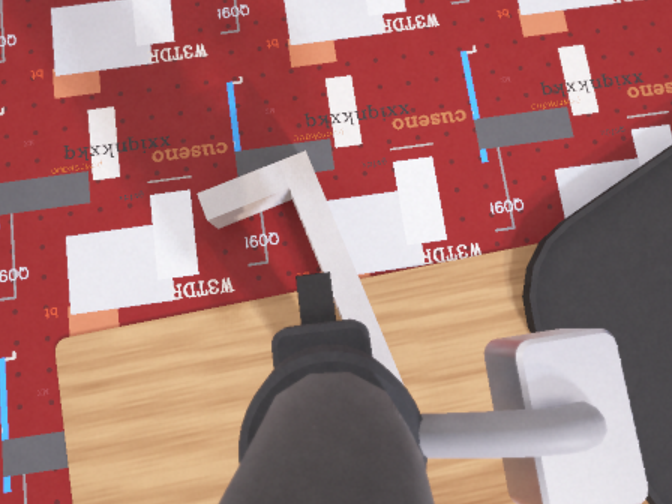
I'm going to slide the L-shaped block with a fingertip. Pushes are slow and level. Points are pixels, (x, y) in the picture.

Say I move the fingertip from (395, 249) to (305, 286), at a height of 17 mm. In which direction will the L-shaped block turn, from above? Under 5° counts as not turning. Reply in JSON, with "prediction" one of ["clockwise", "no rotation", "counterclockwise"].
{"prediction": "clockwise"}
